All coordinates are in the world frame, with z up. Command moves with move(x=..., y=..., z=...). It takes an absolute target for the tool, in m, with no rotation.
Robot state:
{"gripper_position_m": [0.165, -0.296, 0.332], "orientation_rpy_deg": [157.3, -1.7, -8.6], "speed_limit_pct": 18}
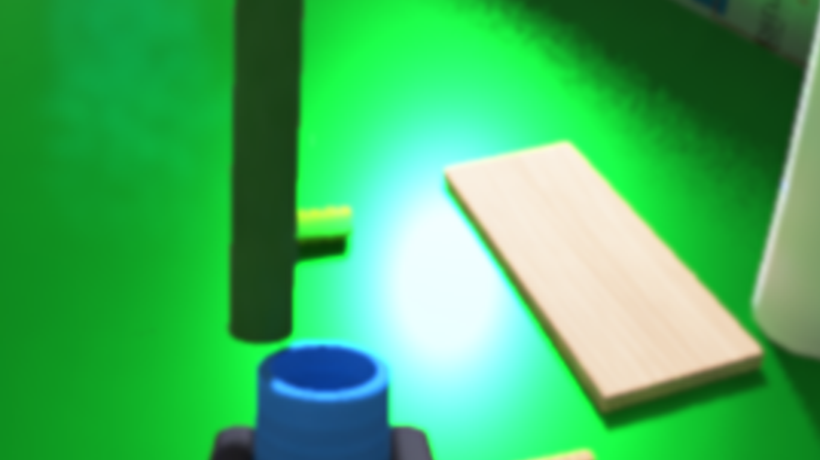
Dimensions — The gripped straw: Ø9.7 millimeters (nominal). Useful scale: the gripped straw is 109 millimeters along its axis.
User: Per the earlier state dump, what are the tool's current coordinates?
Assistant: [0.165, -0.296, 0.332]
